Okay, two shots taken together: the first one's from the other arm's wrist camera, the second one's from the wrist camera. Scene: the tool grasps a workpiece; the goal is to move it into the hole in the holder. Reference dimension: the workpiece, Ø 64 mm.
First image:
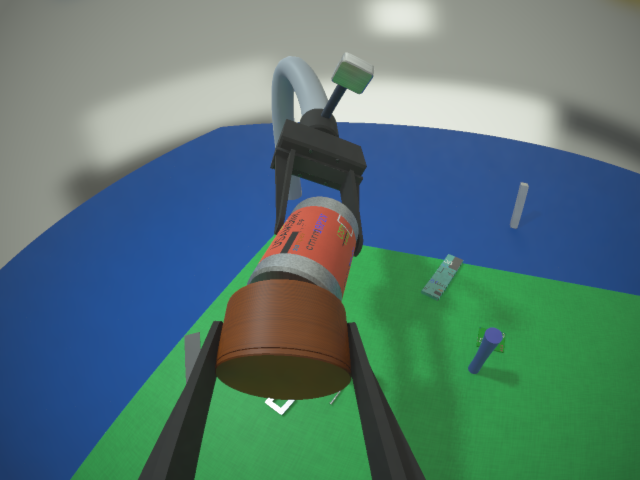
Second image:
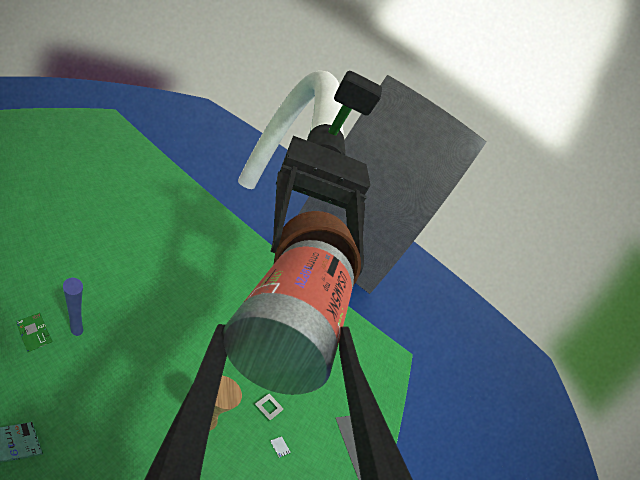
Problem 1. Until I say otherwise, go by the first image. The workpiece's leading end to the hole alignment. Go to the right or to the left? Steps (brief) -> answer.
Leading end at (289, 305), hole at (286, 317)
Gap along the axis ≈ 10.5 mm
Pushed straight in, it lands at (289, 319)
Its miss has a component of 3.2 px to the right
Scale that way ≈ 1.59 px/mm
Offset = 3.2 / 1.59 = 2.0 mm
So: left
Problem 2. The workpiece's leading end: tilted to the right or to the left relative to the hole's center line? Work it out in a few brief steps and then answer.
Leading end at (289, 305)
50 mm back along its center line: (310, 259)
If it were straight, that would be at (292, 252)
The difference has a component of 17.6 px to the right
At about 1.29 px/mm, that's 17.6 / 1.29 = 13.6 mm
Its back end leans asin(13.6 / 50) = 16° that way, so its leading end points to the left
So: left
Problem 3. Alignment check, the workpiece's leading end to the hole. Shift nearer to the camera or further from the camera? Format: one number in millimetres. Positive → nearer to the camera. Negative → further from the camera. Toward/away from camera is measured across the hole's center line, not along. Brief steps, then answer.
The first image: leading end at (289, 305), hole at (286, 317)
The second image: leading end at (315, 275), hole at (317, 267)
Let g be the gap along the axis, d the offset away from the first image's camera, and s the offset to the right in the first image
s ≈ 2.0 mm
In the first image it looks 7.8 mm out along the axis: 0.85 g - 0.53 d = 7.8
In the second image it looks 5.9 mm out along the axis: 0.48 g + 0.8 d - 0.36 s = 5.9
Solving: g = 10.4 mm, d = 2.0 mm
So: 2.0
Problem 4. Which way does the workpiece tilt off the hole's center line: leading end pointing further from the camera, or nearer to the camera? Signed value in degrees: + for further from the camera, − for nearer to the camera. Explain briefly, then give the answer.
Leading end at (289, 305)
50 mm back along its center line: (310, 259)
If it were straight, that would be at (292, 252)
The difference has a component of 3.9 px further from the camera
At about 0.91 px/mm, that's 3.9 / 0.91 = 4.3 mm
Its back end leans asin(4.3 / 50) = 5° that way, so its leading end points nearer to the camera
So: -5
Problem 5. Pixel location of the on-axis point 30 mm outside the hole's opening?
(288, 280)
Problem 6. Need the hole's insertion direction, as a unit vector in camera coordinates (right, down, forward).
[0.02, 0.67, -0.74]
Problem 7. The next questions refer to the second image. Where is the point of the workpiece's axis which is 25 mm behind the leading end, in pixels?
(307, 291)
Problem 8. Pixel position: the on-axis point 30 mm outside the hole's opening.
(319, 286)
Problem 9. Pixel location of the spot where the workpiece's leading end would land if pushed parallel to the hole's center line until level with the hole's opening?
(314, 269)
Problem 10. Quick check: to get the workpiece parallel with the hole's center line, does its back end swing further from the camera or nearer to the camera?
further
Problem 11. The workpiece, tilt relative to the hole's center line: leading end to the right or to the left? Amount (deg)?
17° right
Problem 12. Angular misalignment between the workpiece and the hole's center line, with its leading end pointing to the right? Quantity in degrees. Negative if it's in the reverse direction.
17
